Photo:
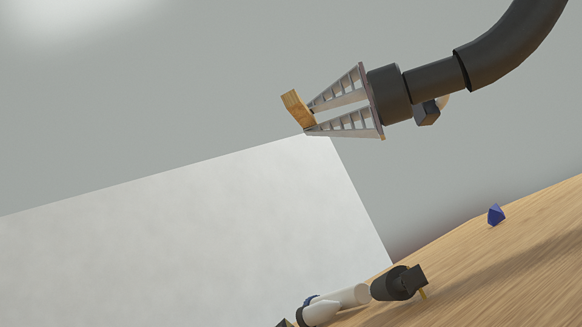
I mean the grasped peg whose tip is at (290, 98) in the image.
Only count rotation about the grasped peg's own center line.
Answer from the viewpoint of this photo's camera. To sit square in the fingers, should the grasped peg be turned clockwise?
yes

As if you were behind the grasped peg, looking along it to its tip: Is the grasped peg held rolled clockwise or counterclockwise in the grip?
clockwise
